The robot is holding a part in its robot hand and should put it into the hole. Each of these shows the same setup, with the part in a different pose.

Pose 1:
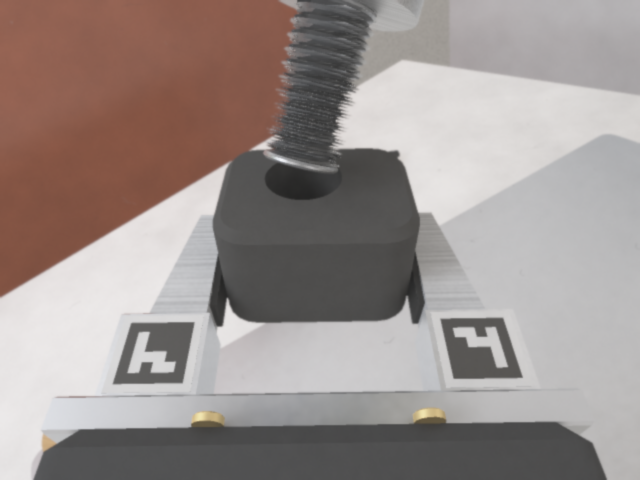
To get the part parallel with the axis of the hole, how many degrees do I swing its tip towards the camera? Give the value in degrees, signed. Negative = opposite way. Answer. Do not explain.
-26

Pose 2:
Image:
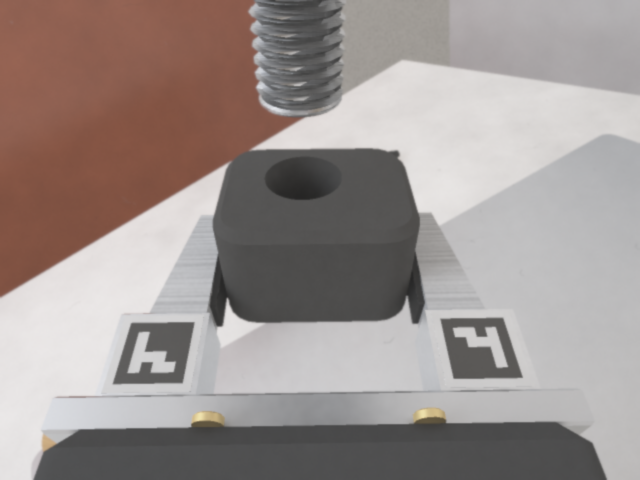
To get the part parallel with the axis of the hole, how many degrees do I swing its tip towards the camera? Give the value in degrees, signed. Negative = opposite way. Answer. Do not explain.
0

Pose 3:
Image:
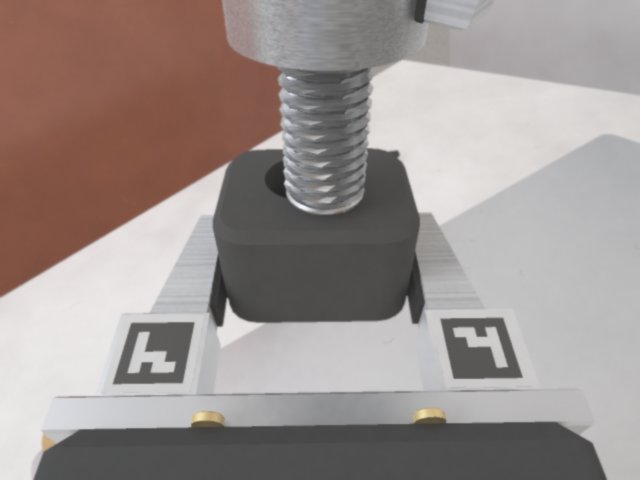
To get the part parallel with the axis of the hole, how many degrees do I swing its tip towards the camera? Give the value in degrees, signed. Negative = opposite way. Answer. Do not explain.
0

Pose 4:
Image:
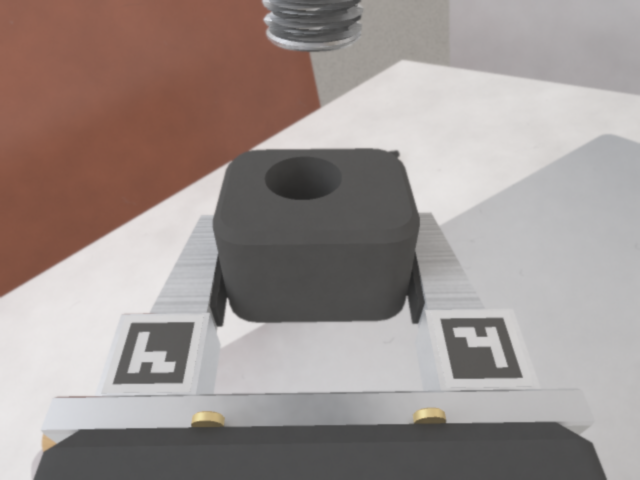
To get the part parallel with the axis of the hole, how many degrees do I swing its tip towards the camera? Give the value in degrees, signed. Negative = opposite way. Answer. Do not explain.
0

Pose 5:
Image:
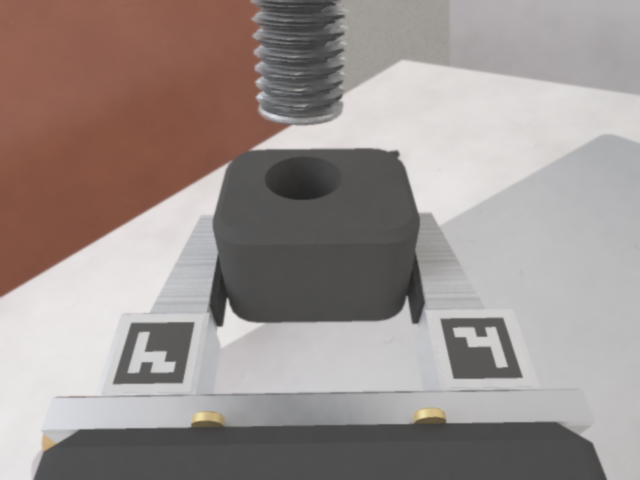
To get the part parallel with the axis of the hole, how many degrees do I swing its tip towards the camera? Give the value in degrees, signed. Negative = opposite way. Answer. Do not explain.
-8

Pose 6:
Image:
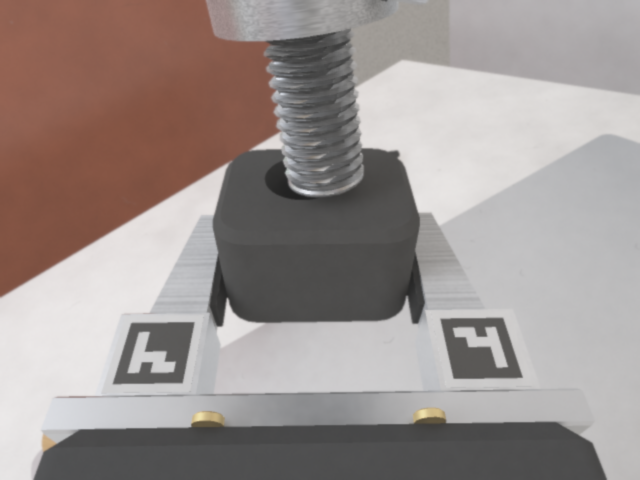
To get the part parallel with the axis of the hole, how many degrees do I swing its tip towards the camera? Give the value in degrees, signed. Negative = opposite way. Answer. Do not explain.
-6

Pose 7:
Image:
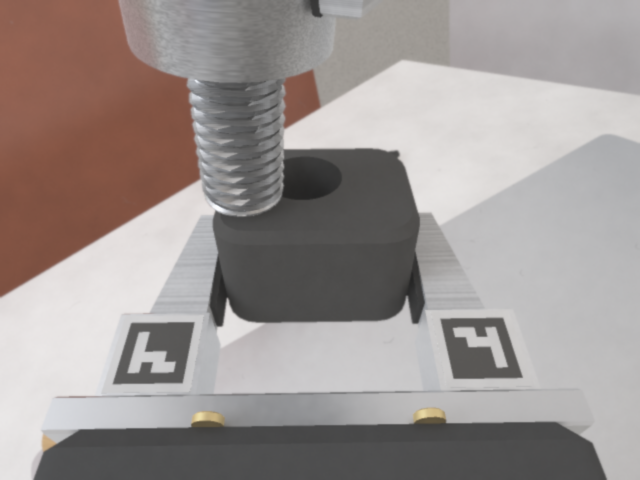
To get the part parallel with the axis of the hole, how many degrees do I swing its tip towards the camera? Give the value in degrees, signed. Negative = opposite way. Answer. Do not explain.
3

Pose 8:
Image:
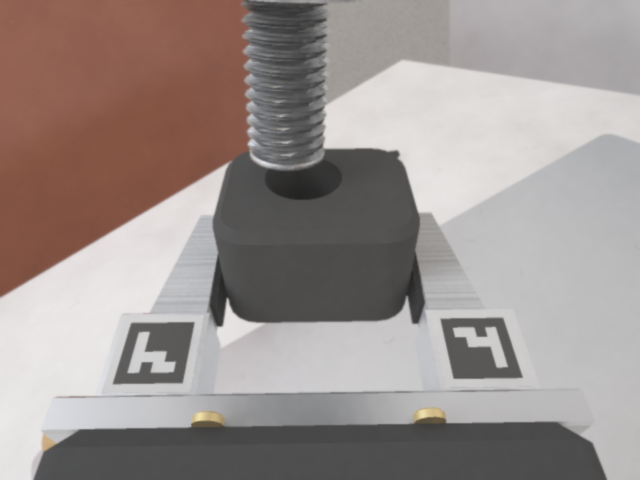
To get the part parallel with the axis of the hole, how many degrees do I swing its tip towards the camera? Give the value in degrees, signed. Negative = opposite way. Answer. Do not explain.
-8
